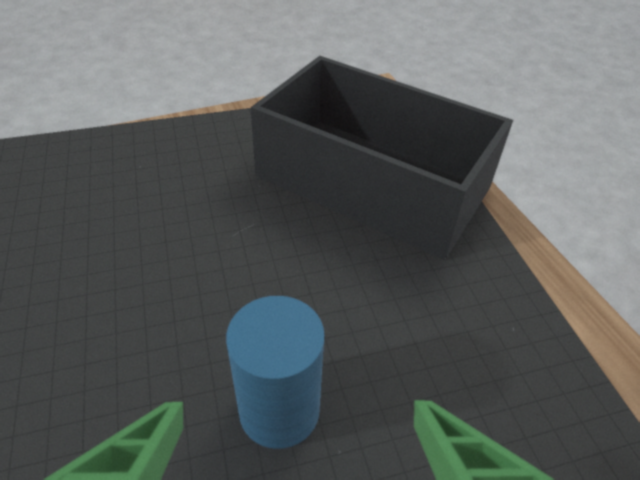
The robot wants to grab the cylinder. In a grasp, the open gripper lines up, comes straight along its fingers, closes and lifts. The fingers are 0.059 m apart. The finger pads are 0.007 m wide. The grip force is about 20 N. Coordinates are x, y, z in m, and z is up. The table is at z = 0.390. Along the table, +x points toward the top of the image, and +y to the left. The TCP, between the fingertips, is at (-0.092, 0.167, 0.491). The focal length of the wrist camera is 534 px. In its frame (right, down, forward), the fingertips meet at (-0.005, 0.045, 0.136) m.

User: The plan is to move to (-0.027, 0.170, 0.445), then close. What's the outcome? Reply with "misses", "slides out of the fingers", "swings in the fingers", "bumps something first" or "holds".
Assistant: holds

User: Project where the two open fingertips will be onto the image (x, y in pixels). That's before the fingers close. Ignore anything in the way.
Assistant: (221, 313) and (368, 313)

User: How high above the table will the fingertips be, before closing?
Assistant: 0.055 m
